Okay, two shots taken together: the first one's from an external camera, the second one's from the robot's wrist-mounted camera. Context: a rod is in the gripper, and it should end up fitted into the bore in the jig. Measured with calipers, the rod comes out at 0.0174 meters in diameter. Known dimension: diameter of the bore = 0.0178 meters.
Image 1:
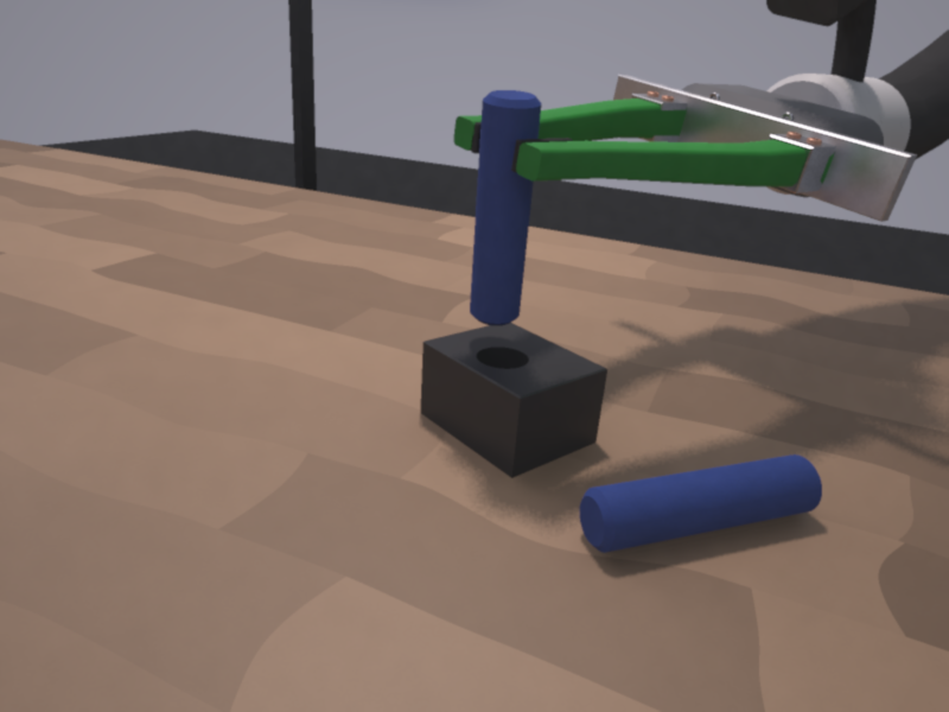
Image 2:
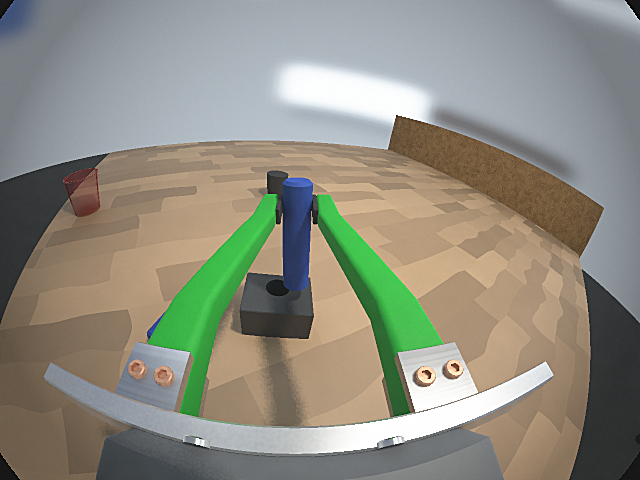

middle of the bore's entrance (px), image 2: (277, 287)
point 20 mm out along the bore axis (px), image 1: (507, 301)
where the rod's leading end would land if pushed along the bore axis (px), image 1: (492, 341)
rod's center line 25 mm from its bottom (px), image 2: (296, 254)
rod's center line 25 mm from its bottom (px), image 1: (499, 249)
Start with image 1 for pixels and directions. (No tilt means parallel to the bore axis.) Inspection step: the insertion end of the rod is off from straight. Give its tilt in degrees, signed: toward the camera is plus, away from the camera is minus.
-8°
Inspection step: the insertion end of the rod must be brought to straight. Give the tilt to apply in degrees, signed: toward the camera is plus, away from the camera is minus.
8°
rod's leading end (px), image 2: (295, 285)
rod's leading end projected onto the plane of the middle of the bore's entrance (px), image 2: (294, 294)
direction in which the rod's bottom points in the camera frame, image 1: [-0.06, 0.85, 0.52]
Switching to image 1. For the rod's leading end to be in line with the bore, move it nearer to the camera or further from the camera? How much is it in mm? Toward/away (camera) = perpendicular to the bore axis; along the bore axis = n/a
13.1 mm nearer
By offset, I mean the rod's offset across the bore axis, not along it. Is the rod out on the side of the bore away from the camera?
Yes
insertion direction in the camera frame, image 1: [-0.07, 0.91, 0.41]
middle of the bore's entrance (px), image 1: (502, 357)
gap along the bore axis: 9.5 mm
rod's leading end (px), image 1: (494, 316)
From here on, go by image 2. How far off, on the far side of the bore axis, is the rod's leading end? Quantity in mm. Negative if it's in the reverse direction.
-5.2
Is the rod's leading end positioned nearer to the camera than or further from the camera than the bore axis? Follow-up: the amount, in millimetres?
5.2 mm nearer
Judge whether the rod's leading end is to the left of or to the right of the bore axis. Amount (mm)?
12.7 mm right
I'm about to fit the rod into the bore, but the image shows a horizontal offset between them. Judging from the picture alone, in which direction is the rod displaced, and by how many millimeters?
Right, 12.7 mm.
